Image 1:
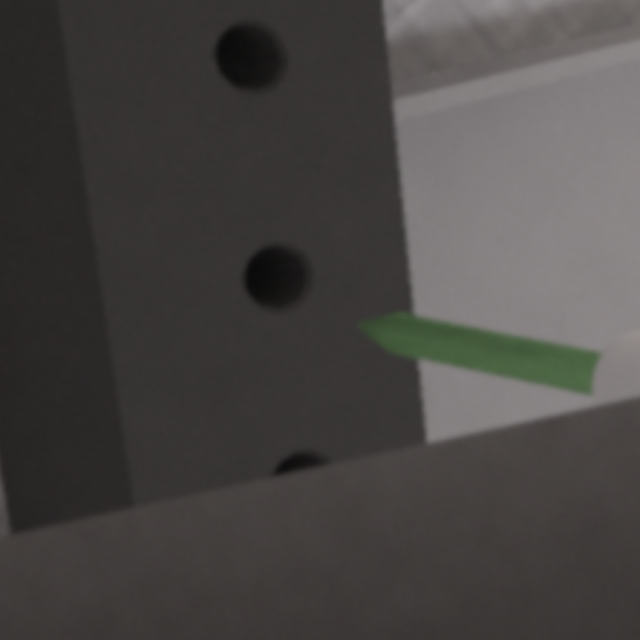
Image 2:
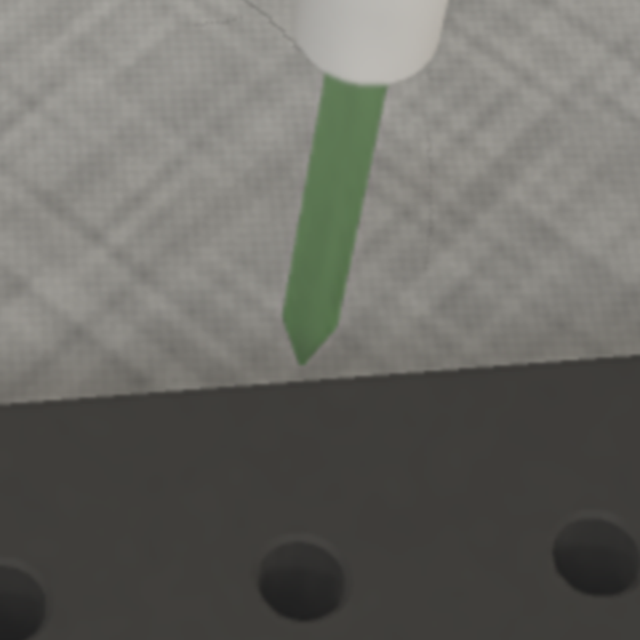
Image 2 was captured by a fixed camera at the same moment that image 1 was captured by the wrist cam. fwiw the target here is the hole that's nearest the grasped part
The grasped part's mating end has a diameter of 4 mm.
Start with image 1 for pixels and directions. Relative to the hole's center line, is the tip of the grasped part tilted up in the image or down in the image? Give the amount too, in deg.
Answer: 0°

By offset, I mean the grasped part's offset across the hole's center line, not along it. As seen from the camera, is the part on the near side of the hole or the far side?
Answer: near

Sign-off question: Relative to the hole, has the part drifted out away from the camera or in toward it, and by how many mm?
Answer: In toward the camera, 5 mm

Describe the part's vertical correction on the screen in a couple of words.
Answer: Move it up

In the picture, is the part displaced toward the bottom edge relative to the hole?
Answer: Yes

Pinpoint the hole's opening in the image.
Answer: (277, 278)

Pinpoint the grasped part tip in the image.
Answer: (360, 325)

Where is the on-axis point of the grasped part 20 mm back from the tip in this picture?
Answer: (495, 353)

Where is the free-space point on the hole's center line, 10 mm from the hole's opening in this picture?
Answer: (334, 288)

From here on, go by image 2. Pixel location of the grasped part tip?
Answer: (301, 362)

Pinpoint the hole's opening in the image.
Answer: (301, 577)

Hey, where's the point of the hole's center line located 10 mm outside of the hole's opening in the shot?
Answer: (315, 513)

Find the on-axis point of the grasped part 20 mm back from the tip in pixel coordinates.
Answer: (332, 200)

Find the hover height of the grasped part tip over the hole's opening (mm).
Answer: 22

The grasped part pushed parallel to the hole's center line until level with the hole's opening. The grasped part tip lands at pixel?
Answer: (271, 516)

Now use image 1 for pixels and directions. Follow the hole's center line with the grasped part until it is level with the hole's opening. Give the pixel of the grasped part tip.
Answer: (228, 298)
